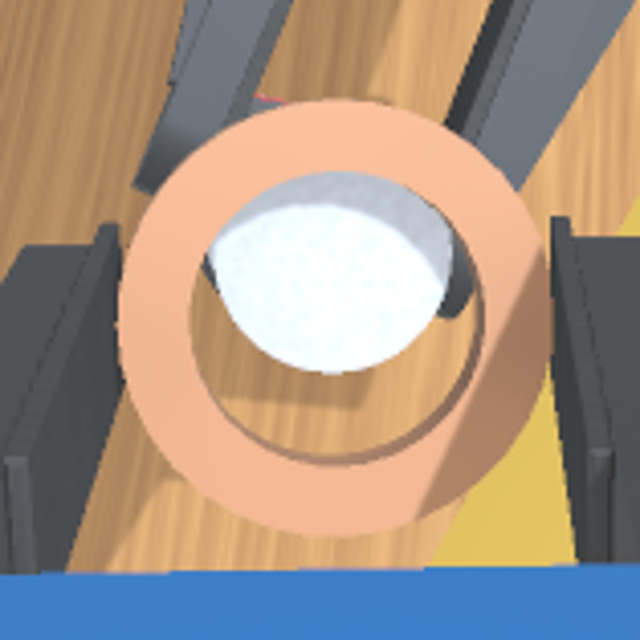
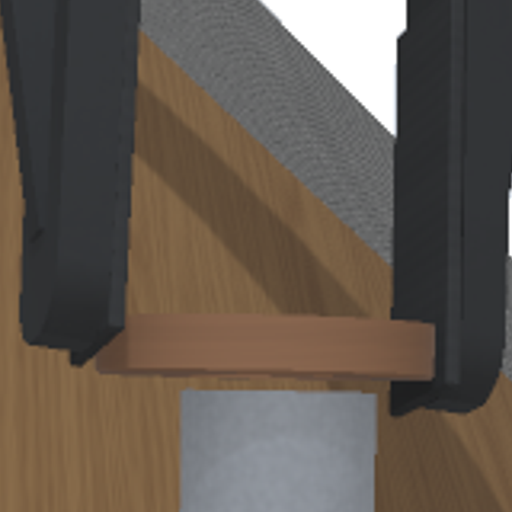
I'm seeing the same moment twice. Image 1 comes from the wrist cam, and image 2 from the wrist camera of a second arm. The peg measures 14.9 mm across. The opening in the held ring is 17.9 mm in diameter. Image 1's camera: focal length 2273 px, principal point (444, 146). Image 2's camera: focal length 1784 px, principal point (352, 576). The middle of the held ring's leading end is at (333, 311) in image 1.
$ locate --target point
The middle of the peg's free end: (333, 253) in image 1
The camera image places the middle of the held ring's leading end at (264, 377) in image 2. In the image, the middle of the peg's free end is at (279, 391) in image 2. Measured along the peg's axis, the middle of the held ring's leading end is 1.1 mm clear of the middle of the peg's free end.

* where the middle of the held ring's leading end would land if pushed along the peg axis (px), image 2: (264, 391)
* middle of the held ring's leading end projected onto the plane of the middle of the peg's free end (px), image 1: (331, 309)
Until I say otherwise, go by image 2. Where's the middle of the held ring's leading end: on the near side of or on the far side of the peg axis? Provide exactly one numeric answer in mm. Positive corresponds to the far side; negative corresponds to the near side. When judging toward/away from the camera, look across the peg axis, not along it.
3
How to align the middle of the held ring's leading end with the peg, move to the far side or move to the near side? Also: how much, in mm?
near side, 3 mm
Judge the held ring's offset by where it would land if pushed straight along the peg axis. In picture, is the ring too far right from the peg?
No
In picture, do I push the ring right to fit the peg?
Yes
